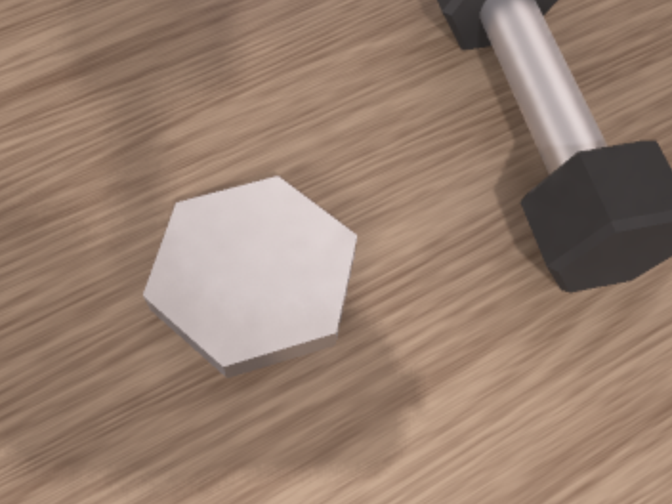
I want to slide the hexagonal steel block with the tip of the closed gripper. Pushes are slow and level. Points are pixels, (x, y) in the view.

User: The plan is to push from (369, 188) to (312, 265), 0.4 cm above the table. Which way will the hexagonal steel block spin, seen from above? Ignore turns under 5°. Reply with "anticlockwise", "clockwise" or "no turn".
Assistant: clockwise
